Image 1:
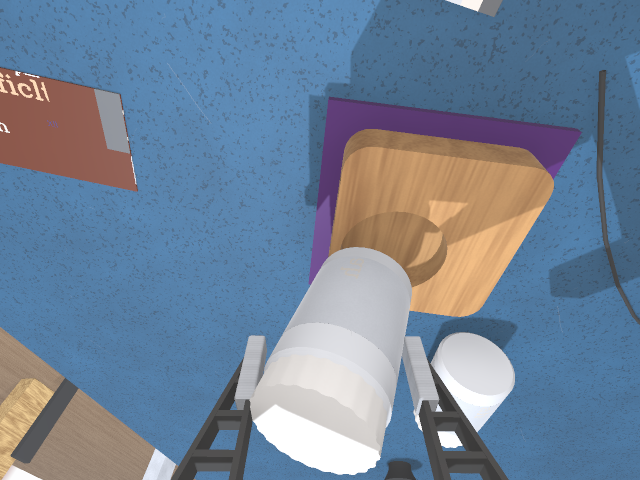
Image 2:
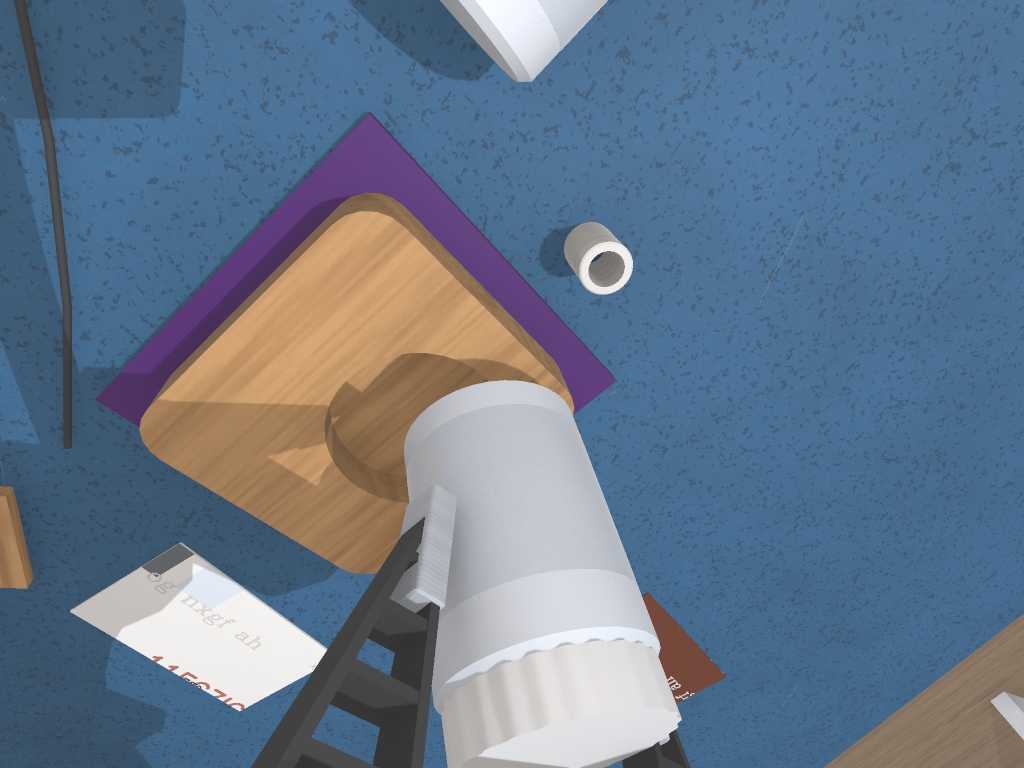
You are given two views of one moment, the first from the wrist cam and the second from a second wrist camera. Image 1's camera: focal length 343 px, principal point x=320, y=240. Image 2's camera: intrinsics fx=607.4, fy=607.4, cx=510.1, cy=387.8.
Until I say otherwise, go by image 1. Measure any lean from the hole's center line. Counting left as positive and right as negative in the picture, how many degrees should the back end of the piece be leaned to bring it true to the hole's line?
-12°
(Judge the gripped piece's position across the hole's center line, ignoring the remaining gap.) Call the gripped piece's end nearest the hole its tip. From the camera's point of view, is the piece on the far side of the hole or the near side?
The far side
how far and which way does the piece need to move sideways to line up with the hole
15 mm right
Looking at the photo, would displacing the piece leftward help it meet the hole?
No
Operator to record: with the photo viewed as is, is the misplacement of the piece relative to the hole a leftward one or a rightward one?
Leftward
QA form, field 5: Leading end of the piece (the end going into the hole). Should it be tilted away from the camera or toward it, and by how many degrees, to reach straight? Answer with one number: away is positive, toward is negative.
-10°
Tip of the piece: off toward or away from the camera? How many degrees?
Away, 10°
